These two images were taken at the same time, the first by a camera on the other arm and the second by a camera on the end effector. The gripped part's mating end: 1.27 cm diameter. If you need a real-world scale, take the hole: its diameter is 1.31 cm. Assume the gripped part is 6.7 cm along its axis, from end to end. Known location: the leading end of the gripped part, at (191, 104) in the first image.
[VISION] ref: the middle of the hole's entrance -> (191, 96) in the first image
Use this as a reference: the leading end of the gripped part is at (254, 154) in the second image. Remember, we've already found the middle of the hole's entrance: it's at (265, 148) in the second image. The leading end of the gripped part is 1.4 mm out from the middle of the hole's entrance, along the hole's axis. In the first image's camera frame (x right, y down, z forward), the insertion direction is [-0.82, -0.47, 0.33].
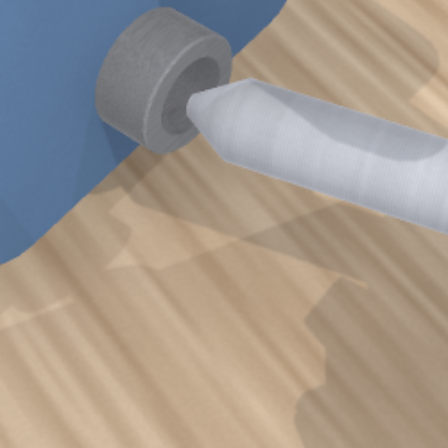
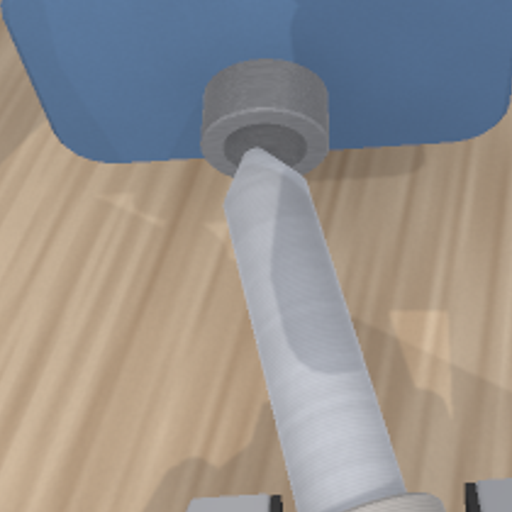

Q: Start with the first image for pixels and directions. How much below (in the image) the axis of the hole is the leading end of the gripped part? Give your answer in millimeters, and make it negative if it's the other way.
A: 1
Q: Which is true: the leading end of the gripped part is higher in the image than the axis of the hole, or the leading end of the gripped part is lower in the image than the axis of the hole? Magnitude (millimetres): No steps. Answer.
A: lower, 1 mm
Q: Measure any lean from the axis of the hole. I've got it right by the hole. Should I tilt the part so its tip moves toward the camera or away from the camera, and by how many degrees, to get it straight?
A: Tip away from the camera, 7°
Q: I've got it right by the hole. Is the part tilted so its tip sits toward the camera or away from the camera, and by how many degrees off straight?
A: Tip toward the camera, 7°
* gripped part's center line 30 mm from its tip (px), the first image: (384, 166)
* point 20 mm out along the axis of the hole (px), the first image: (299, 160)
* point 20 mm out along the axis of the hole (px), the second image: (263, 270)
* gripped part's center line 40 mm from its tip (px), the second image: (328, 417)
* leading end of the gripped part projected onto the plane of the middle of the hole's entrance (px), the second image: (254, 146)
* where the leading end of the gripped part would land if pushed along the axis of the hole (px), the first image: (183, 100)
